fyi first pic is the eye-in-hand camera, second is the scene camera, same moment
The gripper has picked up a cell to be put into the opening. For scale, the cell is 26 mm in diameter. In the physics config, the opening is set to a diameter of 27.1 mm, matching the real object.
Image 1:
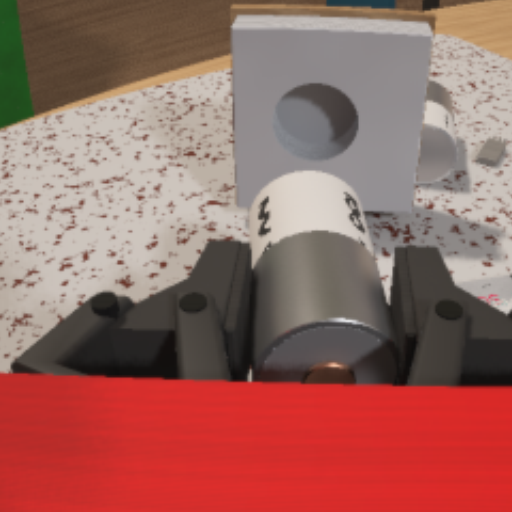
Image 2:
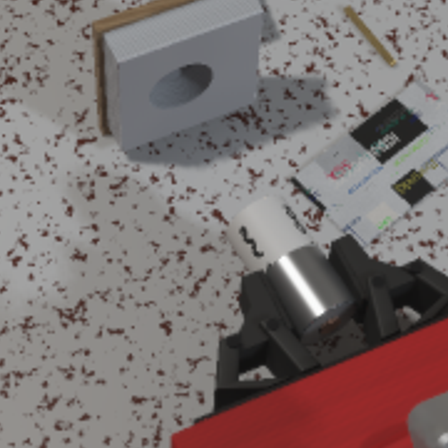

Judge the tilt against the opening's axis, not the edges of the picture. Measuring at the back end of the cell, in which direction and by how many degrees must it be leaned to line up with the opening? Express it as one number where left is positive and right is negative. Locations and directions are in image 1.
+6.5°

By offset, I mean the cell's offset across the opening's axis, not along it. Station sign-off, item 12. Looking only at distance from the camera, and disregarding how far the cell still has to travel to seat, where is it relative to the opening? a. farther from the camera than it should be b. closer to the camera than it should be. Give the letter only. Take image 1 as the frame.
b
